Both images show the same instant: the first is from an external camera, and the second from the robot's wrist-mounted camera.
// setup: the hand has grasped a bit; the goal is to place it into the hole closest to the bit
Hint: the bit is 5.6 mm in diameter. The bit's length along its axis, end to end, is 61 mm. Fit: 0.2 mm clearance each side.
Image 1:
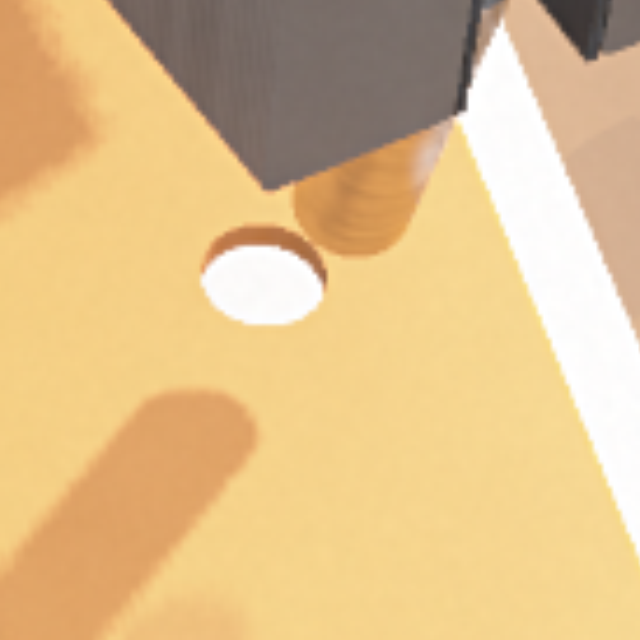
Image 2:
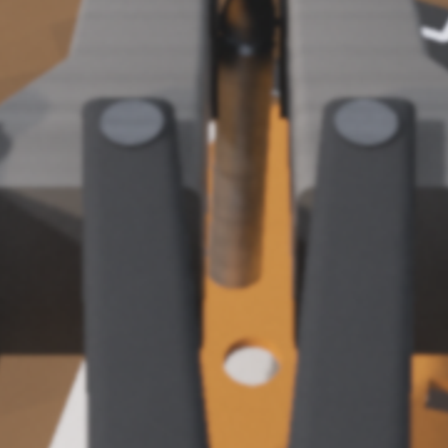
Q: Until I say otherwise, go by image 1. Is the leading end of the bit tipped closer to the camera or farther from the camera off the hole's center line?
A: Farther

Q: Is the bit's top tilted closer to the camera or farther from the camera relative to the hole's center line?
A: Closer

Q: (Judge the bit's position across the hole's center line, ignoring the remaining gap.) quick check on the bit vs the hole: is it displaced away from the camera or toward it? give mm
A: toward the camera, 1.7 mm

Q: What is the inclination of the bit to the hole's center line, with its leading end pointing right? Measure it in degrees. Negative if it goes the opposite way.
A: -6

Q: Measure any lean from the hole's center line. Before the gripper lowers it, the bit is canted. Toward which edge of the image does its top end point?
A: Right

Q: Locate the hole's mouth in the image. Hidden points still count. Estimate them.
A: [263, 274]

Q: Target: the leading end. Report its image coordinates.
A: [350, 207]

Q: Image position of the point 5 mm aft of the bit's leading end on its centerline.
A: [368, 164]

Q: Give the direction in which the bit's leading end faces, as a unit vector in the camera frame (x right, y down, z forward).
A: [-0.05, 0.42, 0.91]

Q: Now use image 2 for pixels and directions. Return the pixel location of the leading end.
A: [234, 277]

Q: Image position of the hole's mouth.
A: [252, 360]

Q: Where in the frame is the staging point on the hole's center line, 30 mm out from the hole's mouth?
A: [252, 149]

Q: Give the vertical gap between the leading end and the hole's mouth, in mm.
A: 8.7 mm

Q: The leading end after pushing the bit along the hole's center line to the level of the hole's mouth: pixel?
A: [234, 333]

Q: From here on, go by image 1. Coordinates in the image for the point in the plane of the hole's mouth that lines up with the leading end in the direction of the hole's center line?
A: [334, 313]
